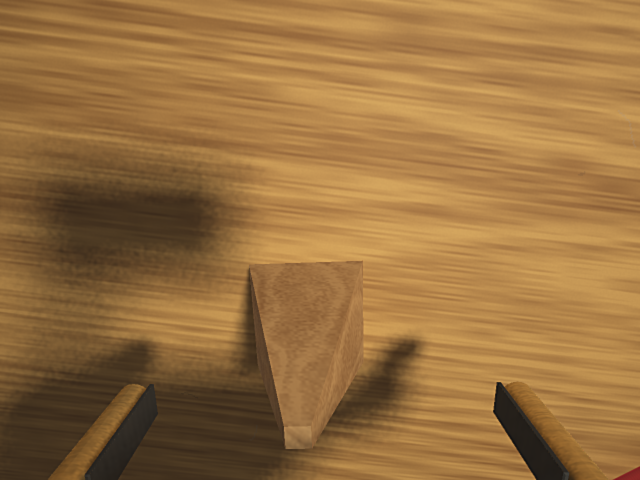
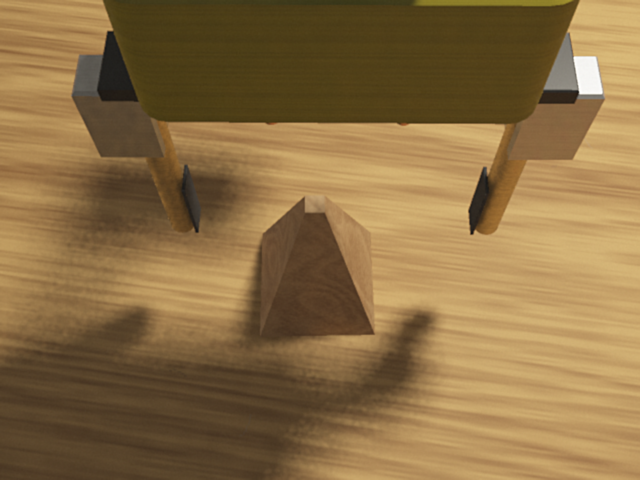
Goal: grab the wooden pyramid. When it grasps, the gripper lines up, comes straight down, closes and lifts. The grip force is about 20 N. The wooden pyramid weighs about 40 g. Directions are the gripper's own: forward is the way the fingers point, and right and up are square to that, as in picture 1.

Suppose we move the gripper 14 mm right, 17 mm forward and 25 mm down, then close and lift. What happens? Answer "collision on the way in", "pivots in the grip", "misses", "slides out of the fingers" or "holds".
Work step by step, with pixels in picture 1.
Open fingertips: (223, 426) and (503, 425)
Their height above the table: 40 mm
Way in: clear.
Between the pads: nothing. They close 6 mm to the side of it.
Answer: misses
